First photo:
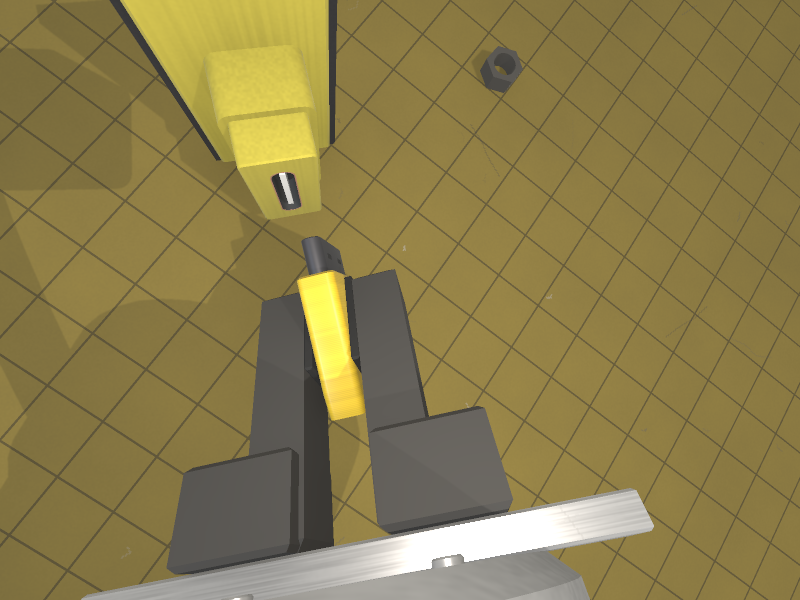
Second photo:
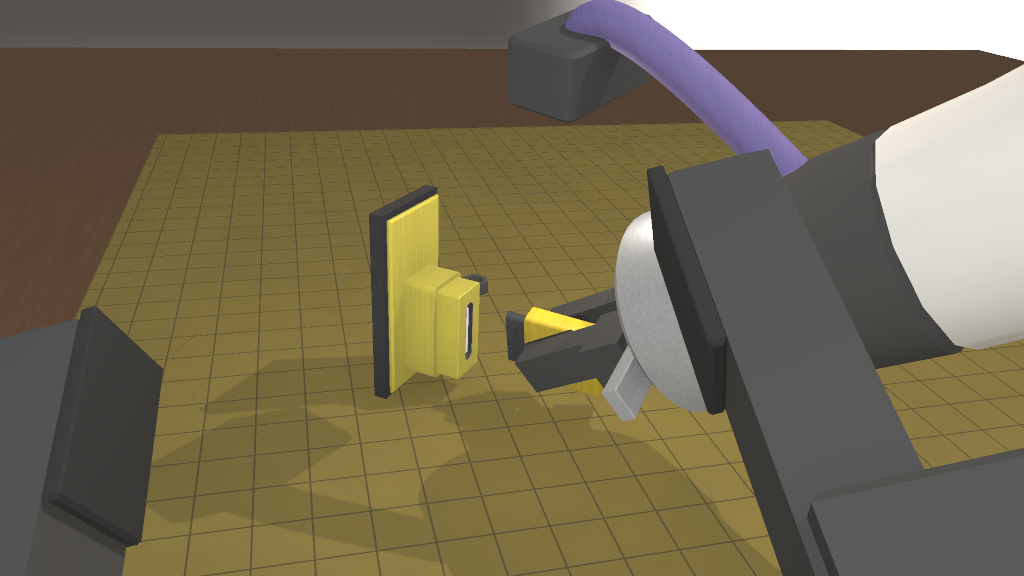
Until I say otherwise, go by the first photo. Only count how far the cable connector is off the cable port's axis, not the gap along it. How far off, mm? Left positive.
-5.8 mm
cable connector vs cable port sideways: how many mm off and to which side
5.8 mm, right
